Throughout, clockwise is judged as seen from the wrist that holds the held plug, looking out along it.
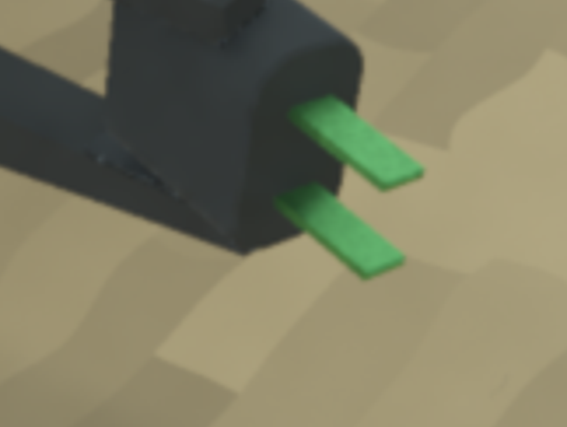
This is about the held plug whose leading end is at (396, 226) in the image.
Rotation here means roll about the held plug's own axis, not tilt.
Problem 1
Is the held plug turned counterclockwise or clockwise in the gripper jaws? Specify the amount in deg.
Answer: Counterclockwise, 16°

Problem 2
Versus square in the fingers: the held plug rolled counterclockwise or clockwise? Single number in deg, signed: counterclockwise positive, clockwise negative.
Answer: 16
